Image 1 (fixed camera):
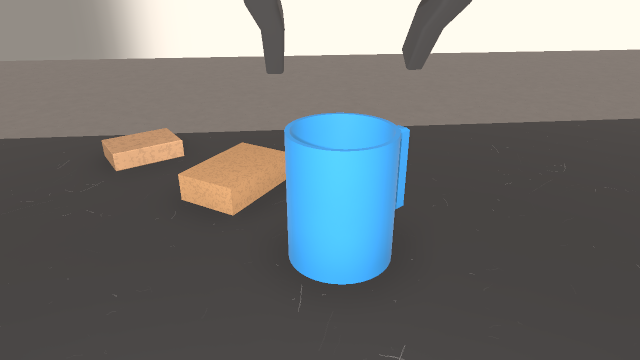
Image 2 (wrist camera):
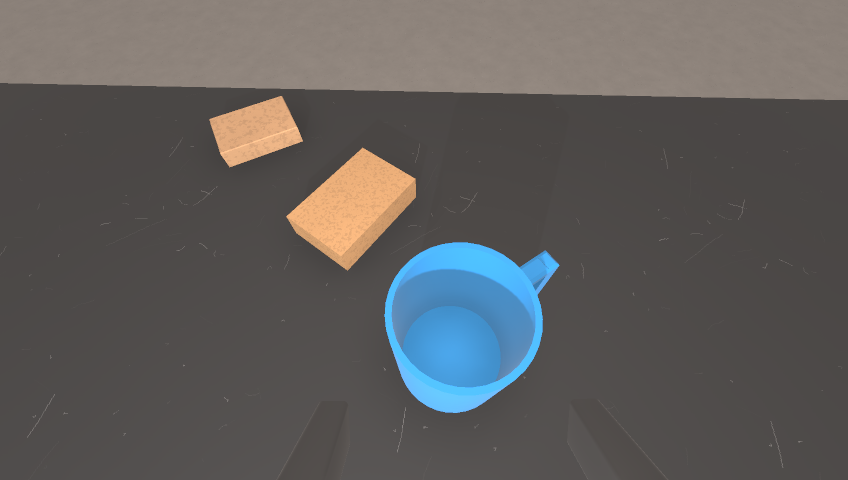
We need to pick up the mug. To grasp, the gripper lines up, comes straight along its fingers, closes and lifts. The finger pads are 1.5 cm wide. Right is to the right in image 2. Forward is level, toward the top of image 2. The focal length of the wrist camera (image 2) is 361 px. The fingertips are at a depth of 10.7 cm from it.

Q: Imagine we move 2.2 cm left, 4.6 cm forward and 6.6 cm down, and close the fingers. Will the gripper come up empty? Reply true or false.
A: false

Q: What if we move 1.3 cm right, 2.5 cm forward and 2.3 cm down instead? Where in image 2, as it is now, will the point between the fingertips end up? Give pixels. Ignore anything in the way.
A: [483, 353]

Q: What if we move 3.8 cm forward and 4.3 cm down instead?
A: [447, 333]

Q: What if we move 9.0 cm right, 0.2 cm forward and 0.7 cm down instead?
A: [743, 416]

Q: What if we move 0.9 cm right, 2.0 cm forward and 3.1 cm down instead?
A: [471, 371]

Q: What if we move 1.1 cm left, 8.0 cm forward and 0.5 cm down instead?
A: [422, 209]

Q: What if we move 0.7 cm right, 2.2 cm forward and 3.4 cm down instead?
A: [465, 366]

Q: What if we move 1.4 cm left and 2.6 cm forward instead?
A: [411, 335]
